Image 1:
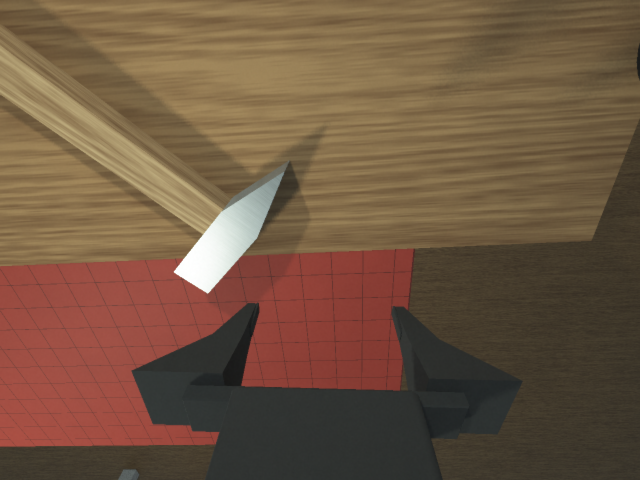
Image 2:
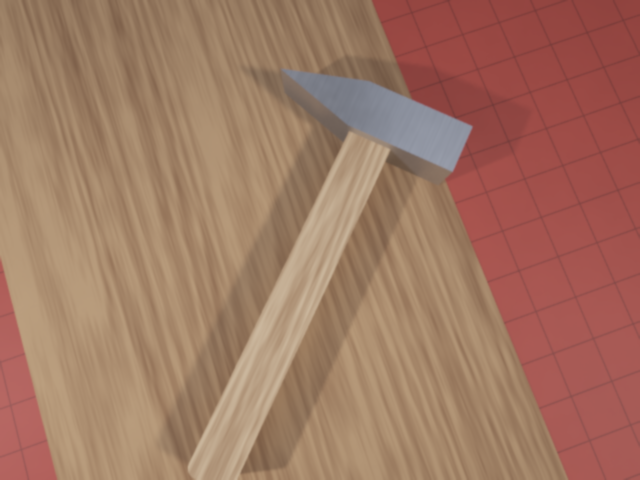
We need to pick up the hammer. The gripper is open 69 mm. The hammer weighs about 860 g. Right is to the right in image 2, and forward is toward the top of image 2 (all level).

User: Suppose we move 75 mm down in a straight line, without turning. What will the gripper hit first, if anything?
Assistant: Nothing
